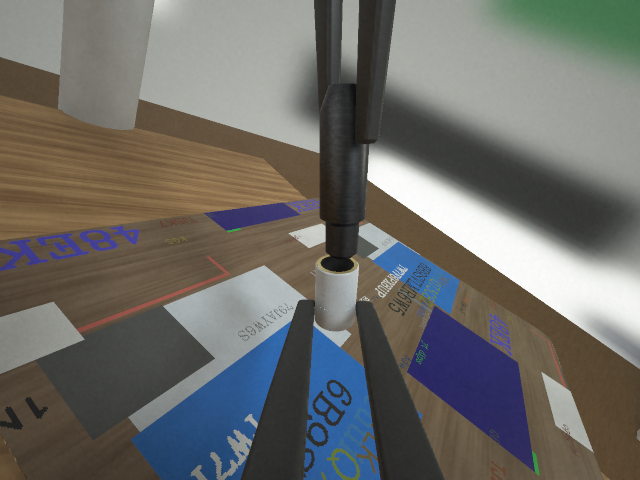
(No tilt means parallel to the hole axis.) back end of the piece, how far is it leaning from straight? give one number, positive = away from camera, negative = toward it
+3°
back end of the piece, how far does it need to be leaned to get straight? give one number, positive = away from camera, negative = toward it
-3°
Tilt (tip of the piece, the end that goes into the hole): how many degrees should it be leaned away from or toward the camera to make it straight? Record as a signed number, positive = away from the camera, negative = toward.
3°
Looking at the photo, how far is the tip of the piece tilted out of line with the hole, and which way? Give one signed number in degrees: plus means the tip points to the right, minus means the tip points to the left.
2°
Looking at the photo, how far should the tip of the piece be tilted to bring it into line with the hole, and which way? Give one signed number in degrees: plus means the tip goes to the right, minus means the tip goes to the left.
-2°
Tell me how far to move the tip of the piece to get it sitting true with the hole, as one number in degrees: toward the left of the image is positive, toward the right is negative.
2°
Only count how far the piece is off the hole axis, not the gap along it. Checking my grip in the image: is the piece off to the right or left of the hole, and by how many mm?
Right, 1 mm
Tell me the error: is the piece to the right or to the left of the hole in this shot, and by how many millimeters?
To the right, 1 millimeter
